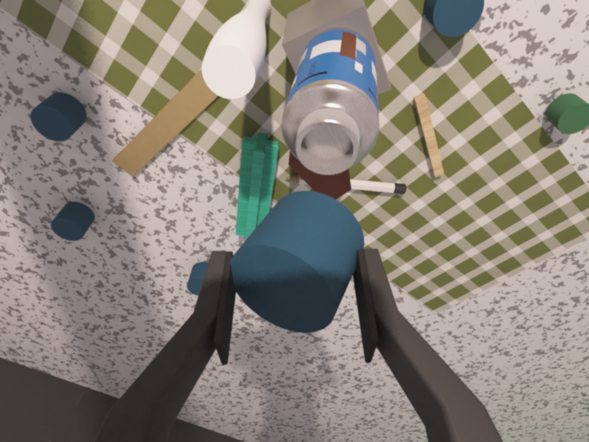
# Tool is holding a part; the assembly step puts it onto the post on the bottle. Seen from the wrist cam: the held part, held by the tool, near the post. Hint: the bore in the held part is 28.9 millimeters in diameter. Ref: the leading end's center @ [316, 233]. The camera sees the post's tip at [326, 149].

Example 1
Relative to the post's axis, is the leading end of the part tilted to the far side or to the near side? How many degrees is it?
Far side, 5 degrees
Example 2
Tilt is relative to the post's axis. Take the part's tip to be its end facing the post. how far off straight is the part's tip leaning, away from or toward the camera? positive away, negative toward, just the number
+5°
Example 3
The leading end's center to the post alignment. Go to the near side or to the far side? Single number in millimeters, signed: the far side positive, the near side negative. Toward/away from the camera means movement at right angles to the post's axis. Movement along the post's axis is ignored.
-0.2
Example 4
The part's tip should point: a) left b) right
a
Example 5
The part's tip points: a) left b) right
b
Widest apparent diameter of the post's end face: 62 px
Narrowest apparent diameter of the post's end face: 53 px
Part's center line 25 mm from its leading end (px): [284, 283]
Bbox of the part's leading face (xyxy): [272, 190, 364, 270]
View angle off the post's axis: 33 degrees
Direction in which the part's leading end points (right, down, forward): [0.41, -0.56, 0.72]
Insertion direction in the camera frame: [0.13, -0.69, 0.72]
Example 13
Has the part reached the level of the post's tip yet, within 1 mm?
No
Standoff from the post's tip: 51.1 mm
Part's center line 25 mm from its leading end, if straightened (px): [308, 294]
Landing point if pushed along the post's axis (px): [326, 150]
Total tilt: 17 degrees
